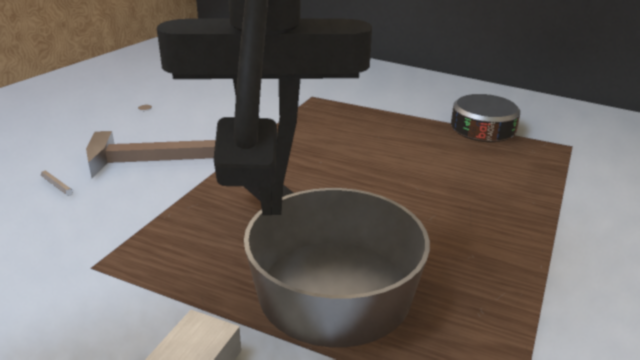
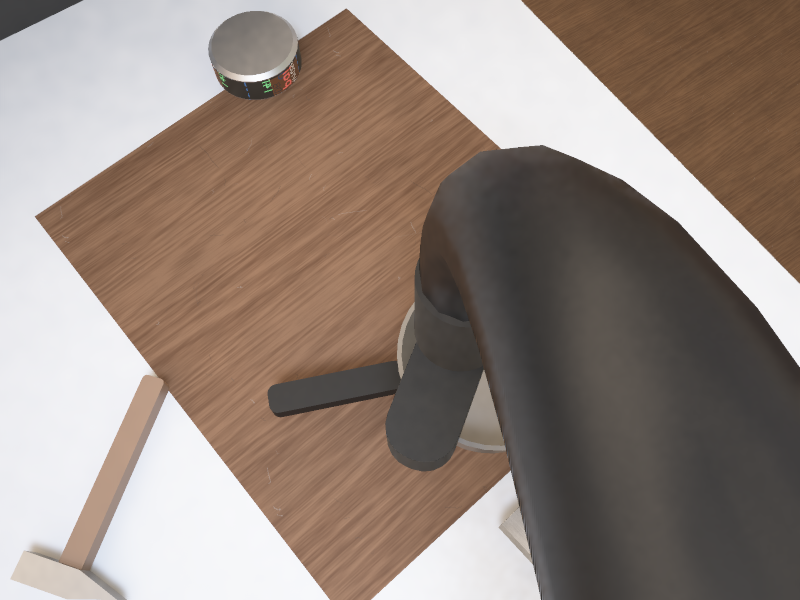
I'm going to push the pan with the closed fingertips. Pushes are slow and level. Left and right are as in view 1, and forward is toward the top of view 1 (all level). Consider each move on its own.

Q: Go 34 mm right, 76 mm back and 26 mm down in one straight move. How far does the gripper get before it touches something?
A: About 82 mm

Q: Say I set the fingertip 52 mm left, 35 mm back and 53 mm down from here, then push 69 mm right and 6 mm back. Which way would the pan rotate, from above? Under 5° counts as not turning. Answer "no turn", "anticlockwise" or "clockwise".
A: anticlockwise

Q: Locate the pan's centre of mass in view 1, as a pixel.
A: (331, 267)

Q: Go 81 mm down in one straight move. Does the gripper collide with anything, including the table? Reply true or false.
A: true

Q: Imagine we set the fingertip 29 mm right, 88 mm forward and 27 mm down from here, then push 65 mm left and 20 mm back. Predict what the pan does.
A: It slides, and turns counterclockwise by about 20° (seen from above).

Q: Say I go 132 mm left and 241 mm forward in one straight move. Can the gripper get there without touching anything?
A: Yes.

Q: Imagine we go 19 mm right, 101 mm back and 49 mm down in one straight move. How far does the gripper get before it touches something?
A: About 62 mm
